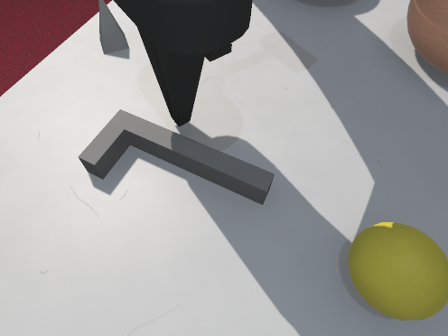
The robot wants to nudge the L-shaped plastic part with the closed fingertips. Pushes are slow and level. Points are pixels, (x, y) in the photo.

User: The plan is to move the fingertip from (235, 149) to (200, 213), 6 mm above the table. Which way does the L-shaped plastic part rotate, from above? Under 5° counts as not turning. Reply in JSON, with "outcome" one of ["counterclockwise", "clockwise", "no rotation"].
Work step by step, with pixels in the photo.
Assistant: In the photo, it goes mostly down.
The center of mass is at (170, 153).
The push's line passes right of the center of mass.
Pushing down, right of the center of mass, turns it clockwise.
Answer: {"outcome": "clockwise"}
